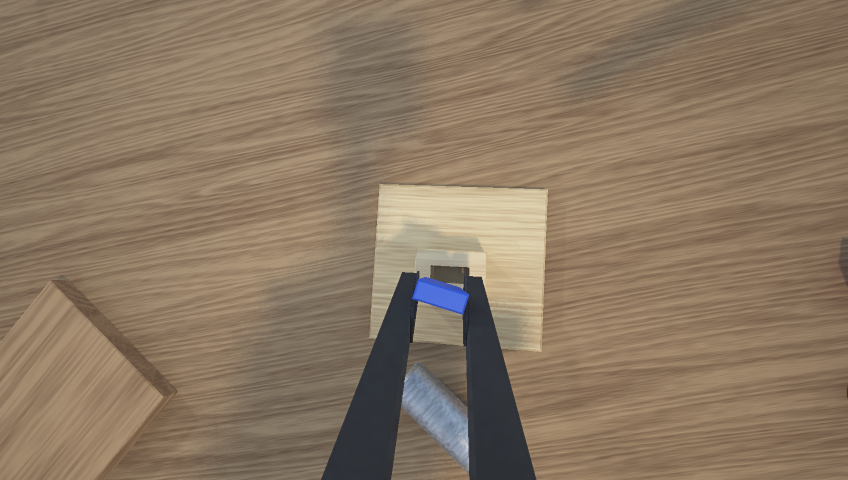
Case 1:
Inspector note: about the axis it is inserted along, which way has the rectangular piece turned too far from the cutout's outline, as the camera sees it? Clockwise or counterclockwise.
clockwise

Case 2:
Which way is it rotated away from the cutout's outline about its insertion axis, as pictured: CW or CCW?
CW

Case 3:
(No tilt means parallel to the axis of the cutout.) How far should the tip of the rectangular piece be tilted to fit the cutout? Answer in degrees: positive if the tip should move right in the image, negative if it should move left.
+5°

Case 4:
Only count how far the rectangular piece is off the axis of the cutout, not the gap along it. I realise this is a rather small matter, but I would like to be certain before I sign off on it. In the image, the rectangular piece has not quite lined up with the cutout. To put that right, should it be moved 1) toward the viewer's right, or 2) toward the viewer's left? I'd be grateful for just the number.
1

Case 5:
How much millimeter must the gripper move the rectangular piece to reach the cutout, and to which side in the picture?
4 mm to the right

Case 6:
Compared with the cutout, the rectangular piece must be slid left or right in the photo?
Right

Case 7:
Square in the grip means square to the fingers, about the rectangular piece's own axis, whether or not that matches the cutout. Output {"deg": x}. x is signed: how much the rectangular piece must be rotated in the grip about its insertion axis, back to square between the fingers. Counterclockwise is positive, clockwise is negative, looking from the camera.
{"deg": 14}

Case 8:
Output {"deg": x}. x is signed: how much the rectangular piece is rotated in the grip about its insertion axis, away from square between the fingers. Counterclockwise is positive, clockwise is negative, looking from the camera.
{"deg": -14}

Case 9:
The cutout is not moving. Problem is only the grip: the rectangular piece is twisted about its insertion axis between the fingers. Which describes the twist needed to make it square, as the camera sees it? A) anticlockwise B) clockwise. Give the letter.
A

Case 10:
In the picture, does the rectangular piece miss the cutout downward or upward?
It misses downward in the picture.

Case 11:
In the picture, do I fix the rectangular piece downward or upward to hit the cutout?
Fix it upward in the picture.
